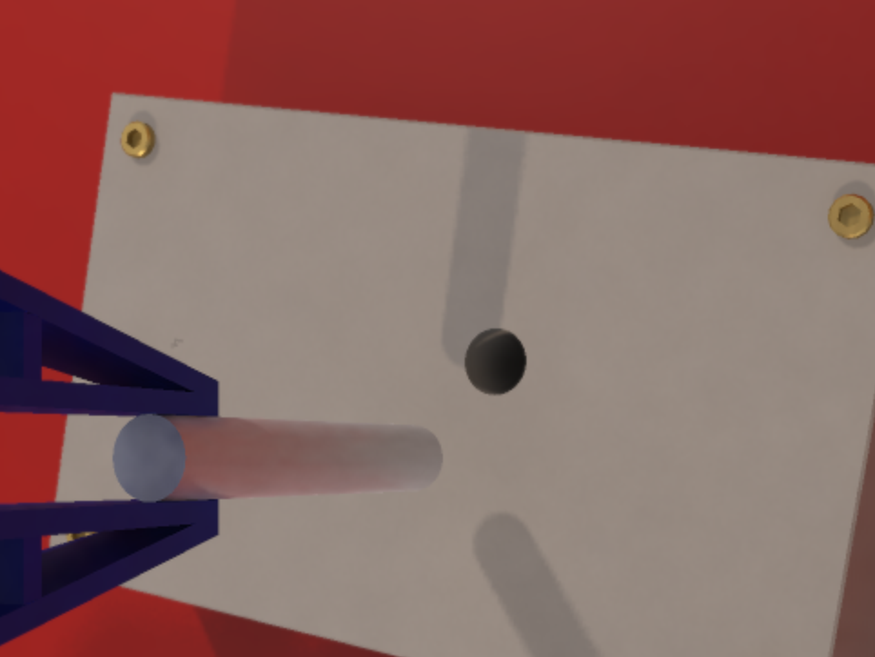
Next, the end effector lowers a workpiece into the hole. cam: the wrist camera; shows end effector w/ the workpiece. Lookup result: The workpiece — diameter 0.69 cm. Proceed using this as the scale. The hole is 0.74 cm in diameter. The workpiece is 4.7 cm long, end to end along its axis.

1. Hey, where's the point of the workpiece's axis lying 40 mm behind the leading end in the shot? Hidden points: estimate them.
[199, 458]

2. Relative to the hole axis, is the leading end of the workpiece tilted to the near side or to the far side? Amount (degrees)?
0°

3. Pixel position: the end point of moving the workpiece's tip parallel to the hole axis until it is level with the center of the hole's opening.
[454, 458]

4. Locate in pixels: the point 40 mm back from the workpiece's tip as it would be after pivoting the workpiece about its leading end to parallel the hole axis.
[199, 458]

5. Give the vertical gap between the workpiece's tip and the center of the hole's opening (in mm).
10 mm

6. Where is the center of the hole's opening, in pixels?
[495, 361]

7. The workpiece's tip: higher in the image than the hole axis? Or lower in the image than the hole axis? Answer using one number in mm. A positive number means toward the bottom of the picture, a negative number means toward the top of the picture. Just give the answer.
11

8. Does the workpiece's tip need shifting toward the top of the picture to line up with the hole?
Yes

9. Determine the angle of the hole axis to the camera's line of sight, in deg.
23°

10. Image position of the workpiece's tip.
[412, 458]

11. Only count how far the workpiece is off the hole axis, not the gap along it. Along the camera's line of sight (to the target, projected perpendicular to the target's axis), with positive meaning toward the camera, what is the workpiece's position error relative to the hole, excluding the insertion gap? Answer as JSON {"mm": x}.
{"mm": -4}

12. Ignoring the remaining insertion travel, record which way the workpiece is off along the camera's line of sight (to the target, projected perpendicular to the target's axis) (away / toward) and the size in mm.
Away, 4 mm

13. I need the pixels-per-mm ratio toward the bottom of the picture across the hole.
9.1
